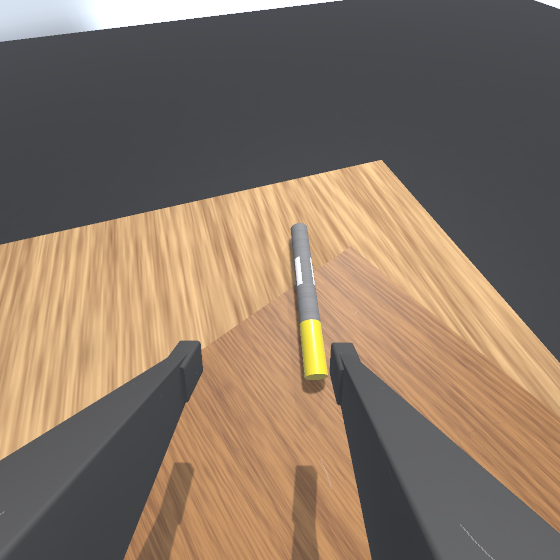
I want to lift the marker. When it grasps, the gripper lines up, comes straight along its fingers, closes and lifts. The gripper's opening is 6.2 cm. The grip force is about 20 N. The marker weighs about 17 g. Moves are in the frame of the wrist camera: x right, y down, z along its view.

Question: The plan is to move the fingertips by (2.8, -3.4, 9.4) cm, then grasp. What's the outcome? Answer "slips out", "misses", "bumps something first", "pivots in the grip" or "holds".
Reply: holds

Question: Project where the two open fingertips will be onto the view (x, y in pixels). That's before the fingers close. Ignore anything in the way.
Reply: (267, 283) and (343, 284)

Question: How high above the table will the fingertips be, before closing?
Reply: 1.5 cm
